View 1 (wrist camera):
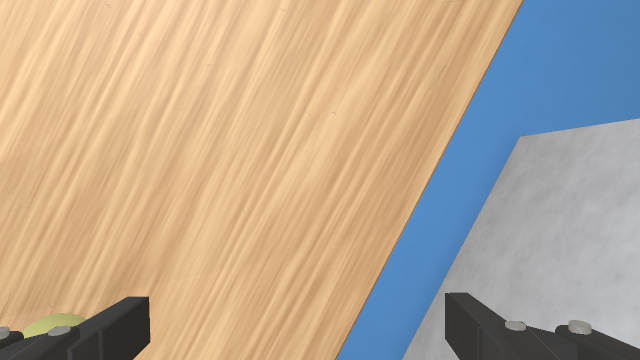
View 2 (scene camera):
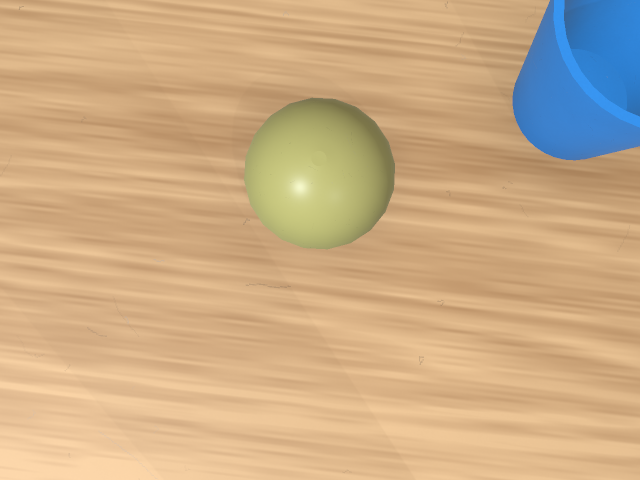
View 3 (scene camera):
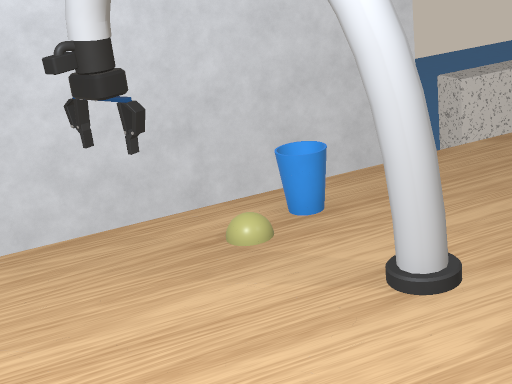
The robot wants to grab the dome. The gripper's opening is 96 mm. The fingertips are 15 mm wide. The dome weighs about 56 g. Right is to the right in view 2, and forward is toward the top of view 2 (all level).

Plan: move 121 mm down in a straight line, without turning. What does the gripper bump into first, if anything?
Nothing
